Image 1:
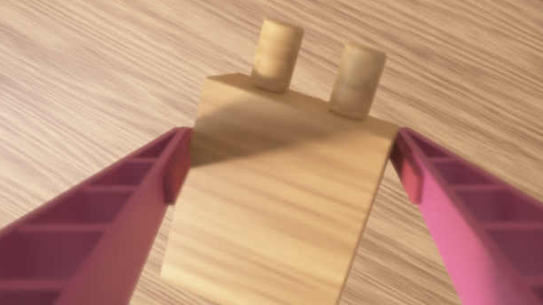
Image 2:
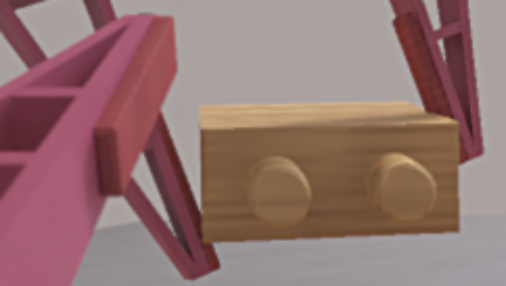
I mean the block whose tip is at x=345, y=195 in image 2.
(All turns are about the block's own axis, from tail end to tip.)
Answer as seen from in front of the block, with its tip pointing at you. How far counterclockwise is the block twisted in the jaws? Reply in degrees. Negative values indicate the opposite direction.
-18.3
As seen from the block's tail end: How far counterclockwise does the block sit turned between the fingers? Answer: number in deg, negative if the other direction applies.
18.3
